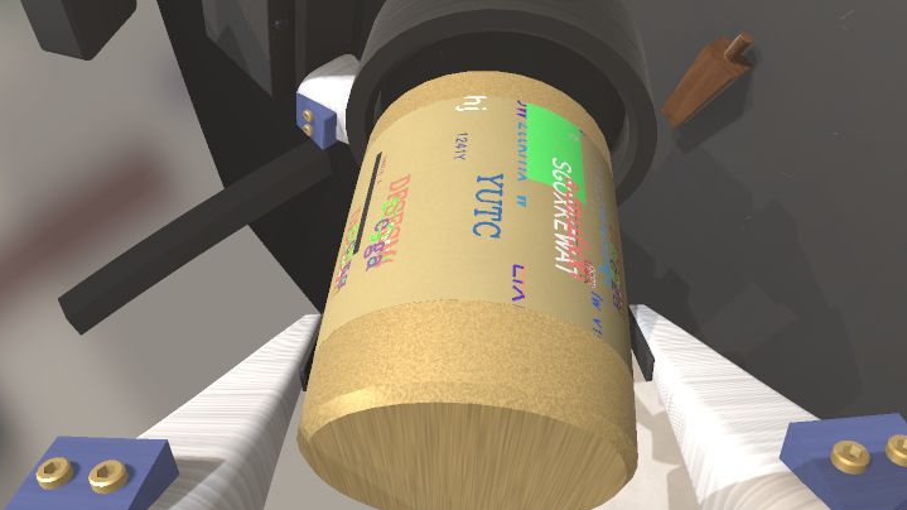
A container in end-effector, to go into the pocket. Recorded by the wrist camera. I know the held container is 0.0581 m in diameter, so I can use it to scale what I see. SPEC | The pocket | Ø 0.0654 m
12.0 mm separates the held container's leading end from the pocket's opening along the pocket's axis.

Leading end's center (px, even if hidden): (488, 168)
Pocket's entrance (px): (500, 142)
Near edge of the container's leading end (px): (495, 74)
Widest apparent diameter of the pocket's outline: 257 px
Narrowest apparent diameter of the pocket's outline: 187 px
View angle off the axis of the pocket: 43 degrees
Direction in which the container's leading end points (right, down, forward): [0.08, -0.83, 0.55]
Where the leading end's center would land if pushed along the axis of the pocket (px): (491, 135)
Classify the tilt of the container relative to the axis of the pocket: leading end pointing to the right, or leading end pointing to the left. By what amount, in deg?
Left, 1 degree
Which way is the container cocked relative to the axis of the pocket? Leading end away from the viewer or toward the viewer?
Away
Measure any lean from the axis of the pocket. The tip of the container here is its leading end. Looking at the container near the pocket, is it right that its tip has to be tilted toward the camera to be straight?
Yes
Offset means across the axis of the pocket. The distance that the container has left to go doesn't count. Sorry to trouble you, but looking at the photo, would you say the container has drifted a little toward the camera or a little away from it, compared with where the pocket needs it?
toward
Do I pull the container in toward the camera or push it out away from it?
Push it out away from the camera, 2 mm.
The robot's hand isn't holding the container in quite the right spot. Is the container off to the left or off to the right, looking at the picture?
It's off to the left.
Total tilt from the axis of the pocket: 4 degrees
